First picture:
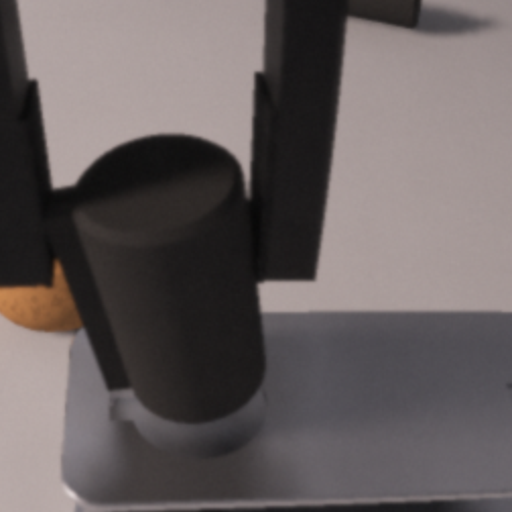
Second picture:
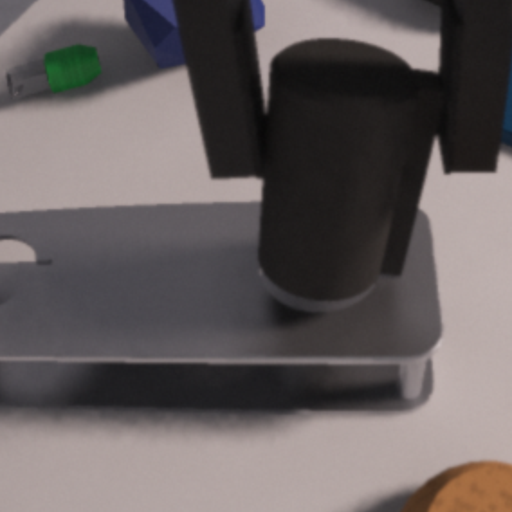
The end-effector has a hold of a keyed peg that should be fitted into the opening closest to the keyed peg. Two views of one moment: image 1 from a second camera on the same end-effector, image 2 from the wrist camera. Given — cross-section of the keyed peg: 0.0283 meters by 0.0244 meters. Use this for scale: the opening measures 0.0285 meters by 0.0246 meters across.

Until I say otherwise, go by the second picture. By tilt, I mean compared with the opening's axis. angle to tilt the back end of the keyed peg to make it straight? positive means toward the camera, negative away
+4°
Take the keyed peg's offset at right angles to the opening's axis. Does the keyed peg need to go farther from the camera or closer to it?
Farther from the camera, by 3.4 mm.
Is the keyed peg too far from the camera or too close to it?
Too close to the camera, by 3.4 mm.
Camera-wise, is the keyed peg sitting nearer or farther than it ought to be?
nearer
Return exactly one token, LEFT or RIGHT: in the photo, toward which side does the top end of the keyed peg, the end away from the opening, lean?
RIGHT
